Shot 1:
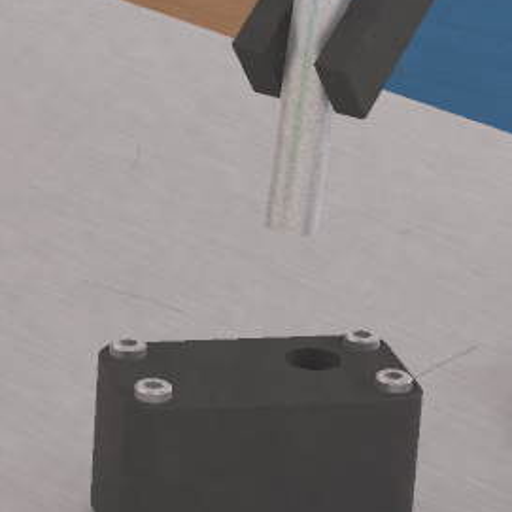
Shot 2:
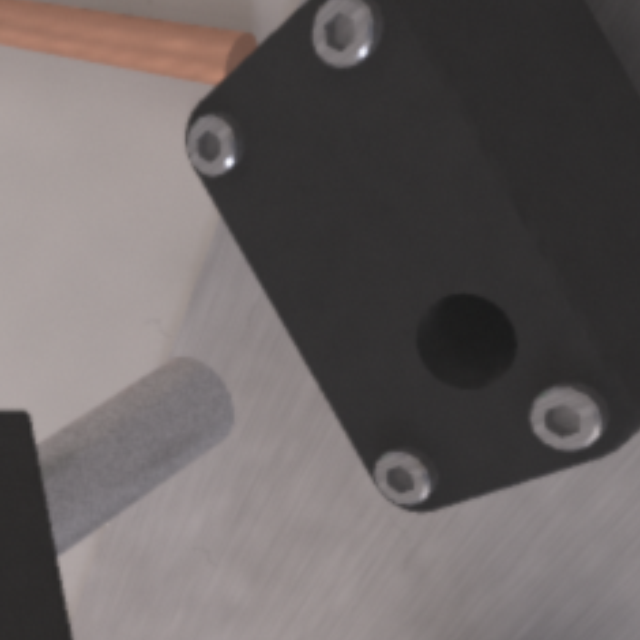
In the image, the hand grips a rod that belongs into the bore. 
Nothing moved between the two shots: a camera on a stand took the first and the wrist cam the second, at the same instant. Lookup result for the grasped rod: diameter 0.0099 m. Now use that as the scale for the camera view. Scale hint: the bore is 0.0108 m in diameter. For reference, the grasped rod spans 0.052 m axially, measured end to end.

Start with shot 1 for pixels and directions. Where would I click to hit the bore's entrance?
[312, 359]
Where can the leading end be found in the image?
[289, 225]
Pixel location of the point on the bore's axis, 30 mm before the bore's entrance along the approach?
[324, 207]
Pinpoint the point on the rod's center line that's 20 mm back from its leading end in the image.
[304, 122]
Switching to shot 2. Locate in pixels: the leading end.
[193, 401]
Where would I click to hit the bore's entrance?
[464, 342]
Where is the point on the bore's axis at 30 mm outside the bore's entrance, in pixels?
[297, 452]
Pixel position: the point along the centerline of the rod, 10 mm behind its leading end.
[127, 446]
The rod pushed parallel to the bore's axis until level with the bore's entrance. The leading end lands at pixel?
[361, 304]
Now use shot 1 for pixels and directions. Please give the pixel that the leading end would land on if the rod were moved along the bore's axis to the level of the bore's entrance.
[278, 378]
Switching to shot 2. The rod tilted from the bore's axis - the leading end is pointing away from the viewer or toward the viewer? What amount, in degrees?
3° toward
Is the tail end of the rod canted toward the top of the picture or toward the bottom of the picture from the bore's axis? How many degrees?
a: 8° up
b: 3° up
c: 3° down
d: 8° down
c
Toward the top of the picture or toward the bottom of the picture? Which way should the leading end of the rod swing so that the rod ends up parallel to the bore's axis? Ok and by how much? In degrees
3° down
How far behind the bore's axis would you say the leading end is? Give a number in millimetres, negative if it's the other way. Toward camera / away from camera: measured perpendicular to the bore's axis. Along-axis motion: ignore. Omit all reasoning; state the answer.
8
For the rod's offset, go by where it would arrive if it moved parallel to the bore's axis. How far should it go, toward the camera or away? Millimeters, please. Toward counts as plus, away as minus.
+8 mm
